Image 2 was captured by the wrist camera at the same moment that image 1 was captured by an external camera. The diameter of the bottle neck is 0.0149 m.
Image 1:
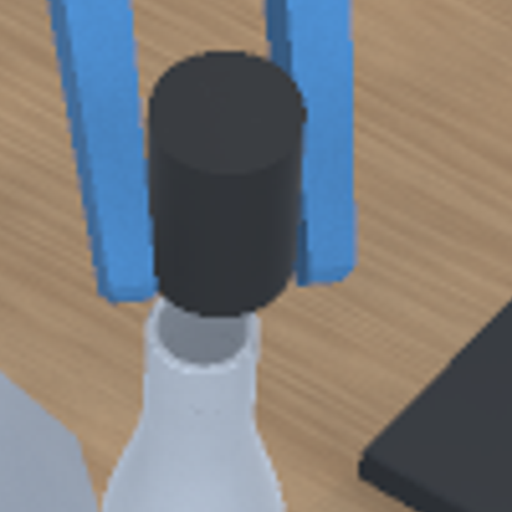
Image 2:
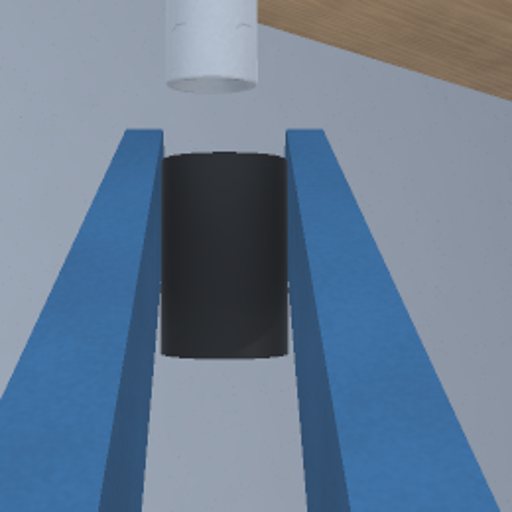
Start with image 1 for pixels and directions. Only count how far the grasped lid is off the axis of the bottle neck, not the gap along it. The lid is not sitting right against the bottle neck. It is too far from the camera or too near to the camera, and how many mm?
Too far from the camera, by 2 mm.

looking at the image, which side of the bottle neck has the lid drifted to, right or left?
right
